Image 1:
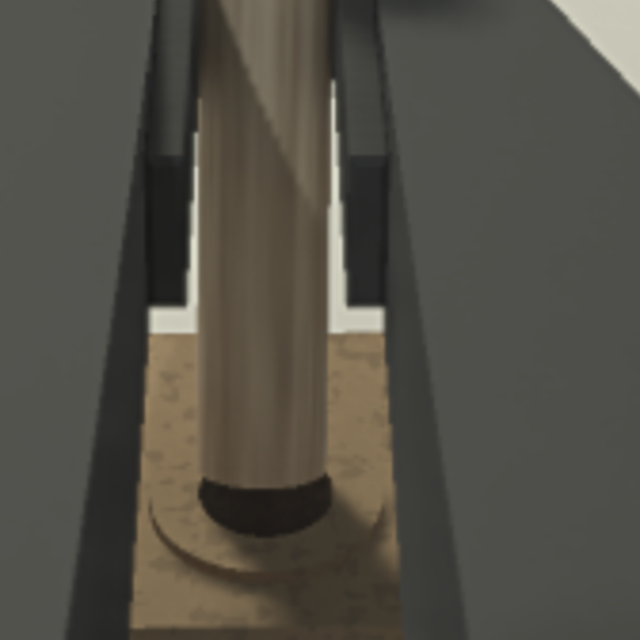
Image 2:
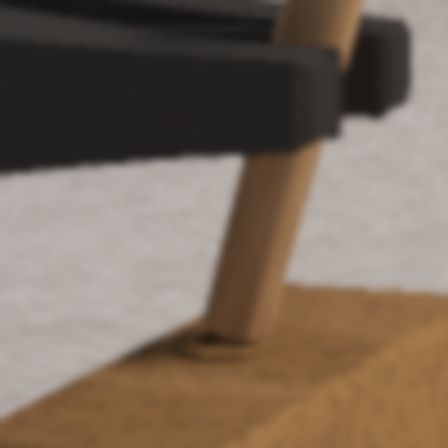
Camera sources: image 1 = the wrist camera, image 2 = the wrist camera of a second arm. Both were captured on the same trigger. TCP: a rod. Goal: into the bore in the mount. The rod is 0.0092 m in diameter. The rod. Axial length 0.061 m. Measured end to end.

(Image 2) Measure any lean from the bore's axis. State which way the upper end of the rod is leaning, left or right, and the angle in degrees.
Right, 17 degrees
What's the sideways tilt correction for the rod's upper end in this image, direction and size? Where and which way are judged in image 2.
Left, 17°
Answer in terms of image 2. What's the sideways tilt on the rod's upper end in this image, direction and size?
Right, 17°
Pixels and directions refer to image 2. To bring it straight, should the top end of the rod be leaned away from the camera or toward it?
Lean it 12 degrees away from the camera.
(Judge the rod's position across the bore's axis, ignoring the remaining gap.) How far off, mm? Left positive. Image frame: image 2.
-0.7 mm
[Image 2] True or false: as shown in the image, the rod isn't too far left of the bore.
True
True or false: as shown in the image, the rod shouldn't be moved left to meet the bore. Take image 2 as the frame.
False
